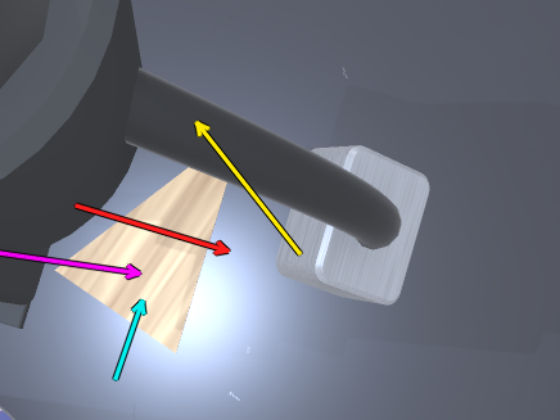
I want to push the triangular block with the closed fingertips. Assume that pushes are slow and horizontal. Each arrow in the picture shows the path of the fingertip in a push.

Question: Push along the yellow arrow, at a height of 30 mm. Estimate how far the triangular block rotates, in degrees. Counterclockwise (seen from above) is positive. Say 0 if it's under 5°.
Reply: 23
